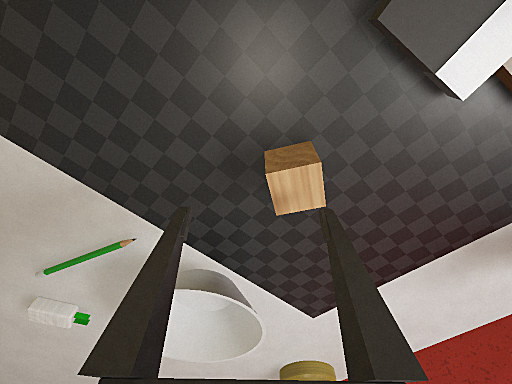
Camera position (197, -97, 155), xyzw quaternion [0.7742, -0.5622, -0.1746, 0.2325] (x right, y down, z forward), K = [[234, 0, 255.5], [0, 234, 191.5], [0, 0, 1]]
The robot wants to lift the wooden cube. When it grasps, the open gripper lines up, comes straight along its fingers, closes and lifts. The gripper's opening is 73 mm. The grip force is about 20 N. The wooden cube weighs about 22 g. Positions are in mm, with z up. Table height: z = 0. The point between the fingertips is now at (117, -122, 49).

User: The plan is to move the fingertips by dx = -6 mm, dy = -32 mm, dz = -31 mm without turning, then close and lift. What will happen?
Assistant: It slips out as the fingers close.

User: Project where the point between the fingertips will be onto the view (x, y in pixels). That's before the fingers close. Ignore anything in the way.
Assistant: (295, 200)

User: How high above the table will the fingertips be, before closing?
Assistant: 18 mm
